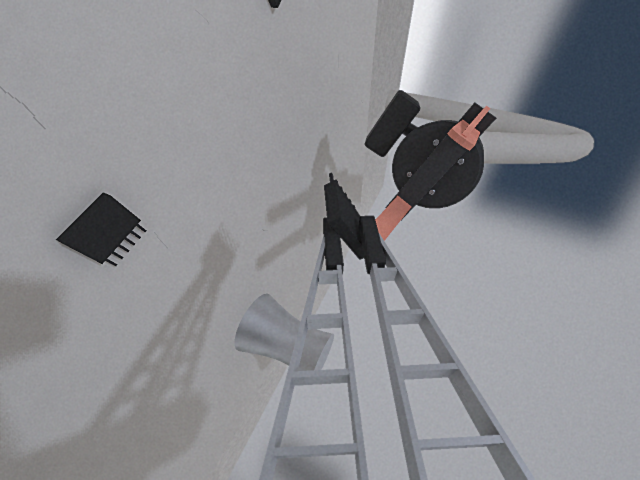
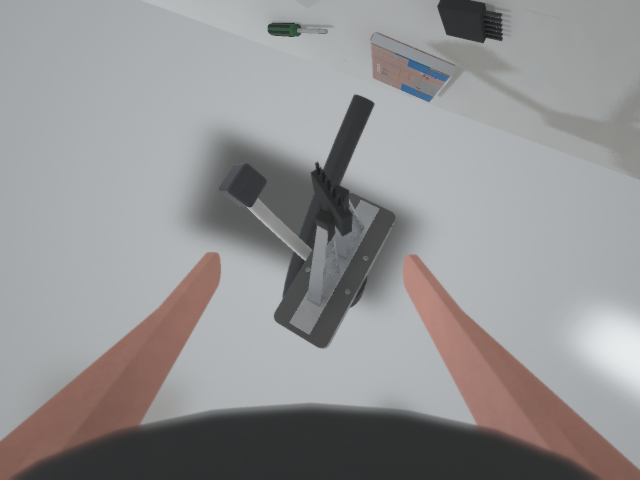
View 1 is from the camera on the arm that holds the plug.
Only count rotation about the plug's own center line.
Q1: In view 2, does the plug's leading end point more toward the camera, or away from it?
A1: toward

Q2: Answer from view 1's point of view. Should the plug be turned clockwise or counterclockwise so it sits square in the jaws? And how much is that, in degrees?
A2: 30 degrees clockwise

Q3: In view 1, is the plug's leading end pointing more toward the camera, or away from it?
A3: away

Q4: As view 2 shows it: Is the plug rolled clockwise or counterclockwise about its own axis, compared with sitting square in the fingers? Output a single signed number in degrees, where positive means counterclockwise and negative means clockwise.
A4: -30
